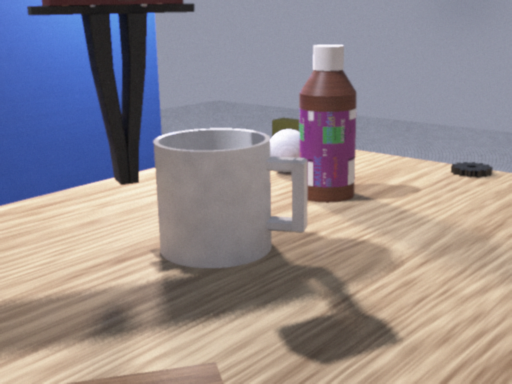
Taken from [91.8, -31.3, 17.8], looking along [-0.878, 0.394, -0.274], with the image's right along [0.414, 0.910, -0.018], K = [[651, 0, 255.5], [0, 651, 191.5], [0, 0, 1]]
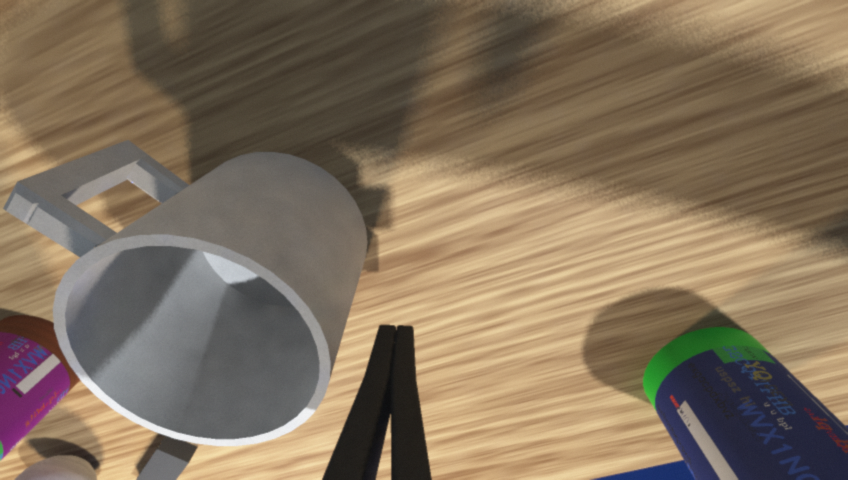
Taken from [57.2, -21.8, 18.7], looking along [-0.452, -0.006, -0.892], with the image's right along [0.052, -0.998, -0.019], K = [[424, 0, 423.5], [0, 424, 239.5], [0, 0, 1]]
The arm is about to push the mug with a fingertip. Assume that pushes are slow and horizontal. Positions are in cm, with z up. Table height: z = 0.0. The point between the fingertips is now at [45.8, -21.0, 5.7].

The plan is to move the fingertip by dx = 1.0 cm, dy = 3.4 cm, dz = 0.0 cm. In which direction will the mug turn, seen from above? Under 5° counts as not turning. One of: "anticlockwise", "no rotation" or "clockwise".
no rotation

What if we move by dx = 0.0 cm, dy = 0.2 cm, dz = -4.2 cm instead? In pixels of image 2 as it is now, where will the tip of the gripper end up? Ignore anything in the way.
[399, 287]

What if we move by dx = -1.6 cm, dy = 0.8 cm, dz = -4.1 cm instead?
[384, 314]

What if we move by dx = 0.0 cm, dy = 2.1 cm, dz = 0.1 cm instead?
[343, 345]

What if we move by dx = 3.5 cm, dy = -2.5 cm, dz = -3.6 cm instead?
[462, 230]
